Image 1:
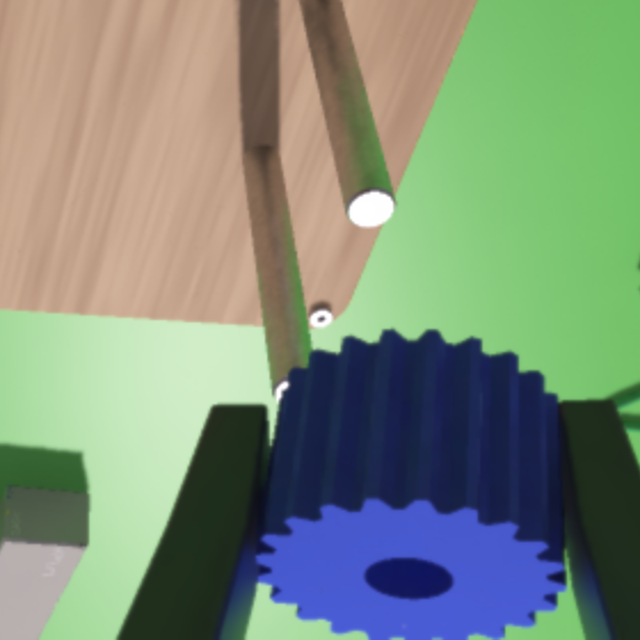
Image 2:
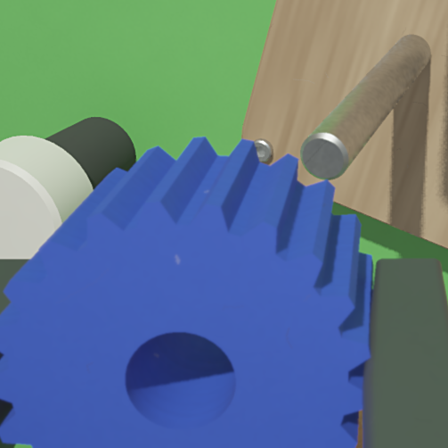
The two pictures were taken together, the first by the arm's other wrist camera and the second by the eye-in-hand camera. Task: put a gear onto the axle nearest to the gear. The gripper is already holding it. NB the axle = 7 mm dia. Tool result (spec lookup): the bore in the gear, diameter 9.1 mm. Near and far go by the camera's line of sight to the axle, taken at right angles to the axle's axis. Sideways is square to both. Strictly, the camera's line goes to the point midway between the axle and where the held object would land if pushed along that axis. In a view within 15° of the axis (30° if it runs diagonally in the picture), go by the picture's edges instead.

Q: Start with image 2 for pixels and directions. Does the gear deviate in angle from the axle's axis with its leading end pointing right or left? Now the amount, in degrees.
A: 8° left
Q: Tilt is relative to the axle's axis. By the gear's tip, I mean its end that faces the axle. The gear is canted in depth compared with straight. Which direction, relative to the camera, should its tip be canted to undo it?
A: Toward the camera
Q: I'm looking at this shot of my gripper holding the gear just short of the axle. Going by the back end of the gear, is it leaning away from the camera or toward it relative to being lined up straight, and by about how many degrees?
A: Toward the camera, 14°
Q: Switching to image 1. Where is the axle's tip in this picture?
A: (371, 209)
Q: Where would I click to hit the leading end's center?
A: (420, 411)
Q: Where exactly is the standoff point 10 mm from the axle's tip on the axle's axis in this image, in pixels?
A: (385, 264)
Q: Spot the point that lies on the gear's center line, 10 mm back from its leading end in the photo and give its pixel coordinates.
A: (414, 497)
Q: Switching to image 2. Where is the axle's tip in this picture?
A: (322, 158)
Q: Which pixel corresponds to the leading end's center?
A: (220, 284)
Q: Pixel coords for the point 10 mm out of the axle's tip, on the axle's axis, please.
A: (296, 189)
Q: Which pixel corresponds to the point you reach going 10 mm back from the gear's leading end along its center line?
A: (200, 332)
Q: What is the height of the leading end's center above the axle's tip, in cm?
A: 3.26
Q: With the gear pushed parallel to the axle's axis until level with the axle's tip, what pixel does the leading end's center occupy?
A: (324, 160)
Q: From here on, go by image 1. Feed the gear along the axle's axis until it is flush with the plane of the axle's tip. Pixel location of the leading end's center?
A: (370, 208)
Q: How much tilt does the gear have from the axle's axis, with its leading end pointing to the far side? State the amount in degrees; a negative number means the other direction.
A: -3
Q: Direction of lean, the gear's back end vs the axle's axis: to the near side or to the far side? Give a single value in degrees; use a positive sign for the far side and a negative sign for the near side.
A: +3
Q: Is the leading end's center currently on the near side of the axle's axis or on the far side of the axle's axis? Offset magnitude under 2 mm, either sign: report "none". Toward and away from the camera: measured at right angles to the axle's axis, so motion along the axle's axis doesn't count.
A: none
